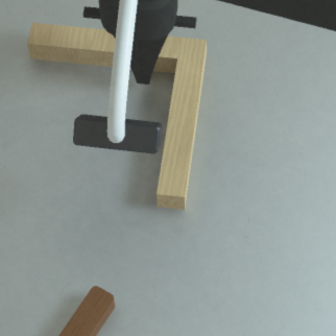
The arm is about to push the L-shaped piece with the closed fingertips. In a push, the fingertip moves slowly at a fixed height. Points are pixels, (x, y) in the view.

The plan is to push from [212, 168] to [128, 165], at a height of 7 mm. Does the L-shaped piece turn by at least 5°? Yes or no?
Yes
